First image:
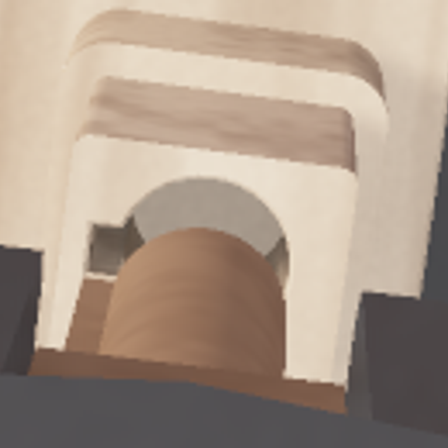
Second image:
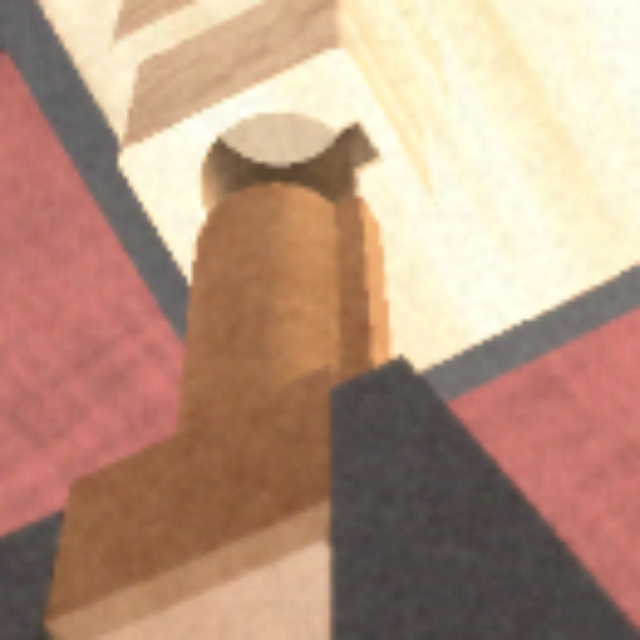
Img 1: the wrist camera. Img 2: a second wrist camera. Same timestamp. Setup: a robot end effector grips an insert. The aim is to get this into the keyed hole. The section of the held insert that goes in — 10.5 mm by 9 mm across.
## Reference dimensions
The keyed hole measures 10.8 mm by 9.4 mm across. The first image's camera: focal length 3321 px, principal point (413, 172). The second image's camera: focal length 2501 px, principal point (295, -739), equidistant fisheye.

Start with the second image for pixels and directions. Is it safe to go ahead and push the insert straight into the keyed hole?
Yes. It's lined up and straight, so push it straight in.
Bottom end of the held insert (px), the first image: (197, 314)
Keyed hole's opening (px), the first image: (202, 264)
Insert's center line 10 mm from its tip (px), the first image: (190, 367)
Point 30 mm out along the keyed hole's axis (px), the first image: (182, 422)
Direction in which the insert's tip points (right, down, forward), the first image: [-0.03, -0.21, 0.98]
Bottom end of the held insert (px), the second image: (275, 257)
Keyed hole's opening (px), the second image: (277, 185)
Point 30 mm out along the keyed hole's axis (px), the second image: (273, 403)
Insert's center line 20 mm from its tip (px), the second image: (272, 414)
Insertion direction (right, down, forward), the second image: [0.00, 0.00, 1.00]
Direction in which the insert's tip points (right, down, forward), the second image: [0.00, 0.00, 1.00]
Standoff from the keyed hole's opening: 0.011 m
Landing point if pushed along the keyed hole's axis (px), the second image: (277, 187)
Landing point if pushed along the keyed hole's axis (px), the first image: (204, 262)
